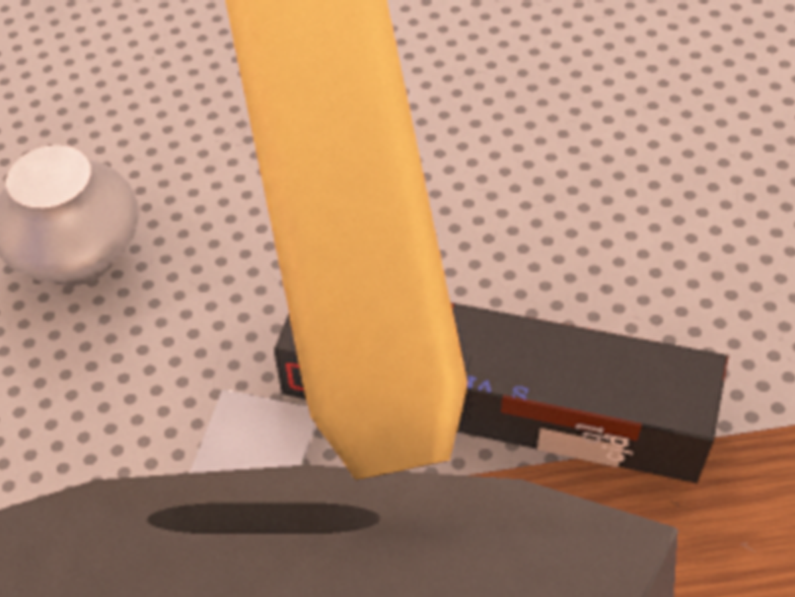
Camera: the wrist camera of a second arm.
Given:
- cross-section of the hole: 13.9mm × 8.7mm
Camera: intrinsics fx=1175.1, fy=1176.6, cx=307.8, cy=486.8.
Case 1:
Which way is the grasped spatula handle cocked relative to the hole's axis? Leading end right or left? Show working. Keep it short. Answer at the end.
Leading end at [402, 470]
20 mm back along its center line: [330, 123]
If it were straight, that would be at [408, 96]
The difference has a component of 75.0 px left
At about 18.34 px/mm, that's 75.0 / 18.34 = 4.1 mm
Its back end leans asin(4.1 / 20) = 12° that way, so its leading end points right
=> Right

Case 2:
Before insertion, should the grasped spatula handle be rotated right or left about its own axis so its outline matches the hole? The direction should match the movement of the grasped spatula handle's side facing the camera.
Right

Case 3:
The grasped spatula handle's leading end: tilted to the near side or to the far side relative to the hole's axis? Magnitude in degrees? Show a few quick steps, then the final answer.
If it were straight, the grasped spatula handle would be seen about 80° from end-on
It's seen about 92° from end-on
Its back end leans 92 - 80 = 12° to the far side, so its leading end points to the near side
=> 12° to the near side

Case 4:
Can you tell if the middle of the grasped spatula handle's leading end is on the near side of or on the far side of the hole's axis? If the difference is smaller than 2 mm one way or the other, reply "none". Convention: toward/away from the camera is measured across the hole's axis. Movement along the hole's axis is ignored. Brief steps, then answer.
Leading end at [402, 470], hole at [264, 517]
Gap along the axis ≈ 3.5 mm
Pushed straight in, it lands at [401, 531]
Its miss has a component of 13.2 px to the near side
Scale that way ≈ 3.82 px/mm
Offset = 13.2 / 3.82 = 3.5 mm
=> Near side
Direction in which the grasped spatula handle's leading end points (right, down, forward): [0.20, 0.98, -0.03]
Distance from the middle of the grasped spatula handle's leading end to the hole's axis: 8.7 mm
